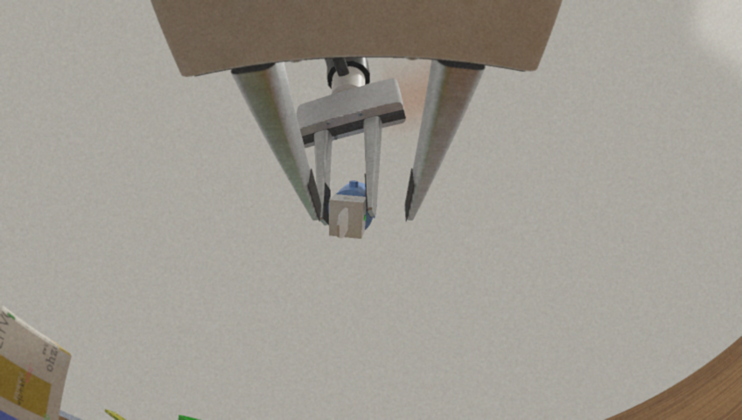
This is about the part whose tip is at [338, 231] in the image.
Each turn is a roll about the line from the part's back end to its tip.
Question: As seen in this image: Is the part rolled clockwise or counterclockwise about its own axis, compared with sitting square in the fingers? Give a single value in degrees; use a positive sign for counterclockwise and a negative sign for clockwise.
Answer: -17
